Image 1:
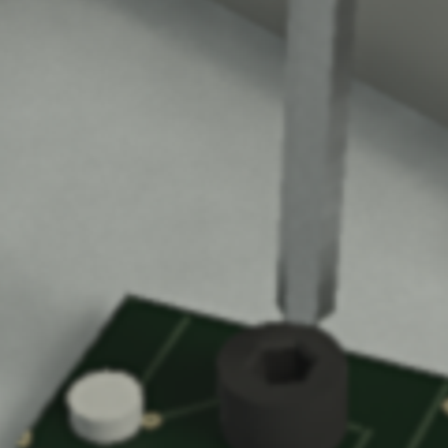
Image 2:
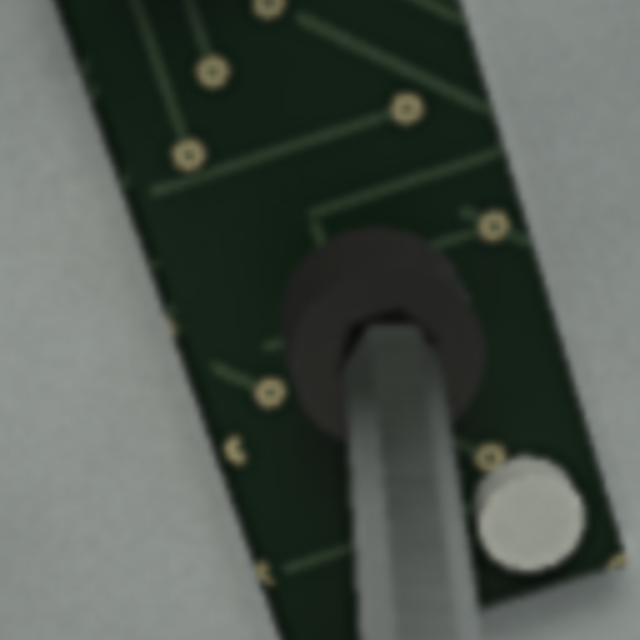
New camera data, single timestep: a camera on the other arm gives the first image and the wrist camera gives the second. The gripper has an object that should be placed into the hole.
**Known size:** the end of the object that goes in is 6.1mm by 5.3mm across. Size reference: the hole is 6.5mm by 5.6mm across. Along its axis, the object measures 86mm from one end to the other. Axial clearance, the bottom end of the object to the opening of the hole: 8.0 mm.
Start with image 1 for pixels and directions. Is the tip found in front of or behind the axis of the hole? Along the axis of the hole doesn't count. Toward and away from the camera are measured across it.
In front
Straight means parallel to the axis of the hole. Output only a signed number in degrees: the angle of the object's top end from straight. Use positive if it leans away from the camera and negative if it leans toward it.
2.9
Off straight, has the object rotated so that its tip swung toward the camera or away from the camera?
Toward the camera
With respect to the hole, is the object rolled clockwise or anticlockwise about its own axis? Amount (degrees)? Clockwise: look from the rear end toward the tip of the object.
Clockwise, 17.5°
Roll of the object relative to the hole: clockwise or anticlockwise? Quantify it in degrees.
Clockwise, 17.5°
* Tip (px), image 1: (305, 310)
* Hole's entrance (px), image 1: (281, 362)
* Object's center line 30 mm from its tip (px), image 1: (319, 51)
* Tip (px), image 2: (392, 362)
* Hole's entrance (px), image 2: (387, 359)
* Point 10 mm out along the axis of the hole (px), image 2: (406, 414)
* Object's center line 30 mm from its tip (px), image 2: (412, 548)
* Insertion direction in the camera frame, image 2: [-0.09, -0.36, 0.93]
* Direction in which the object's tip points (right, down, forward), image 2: [0.00, -0.34, 0.94]
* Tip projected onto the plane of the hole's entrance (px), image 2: (377, 320)
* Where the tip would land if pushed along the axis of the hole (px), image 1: (307, 369)
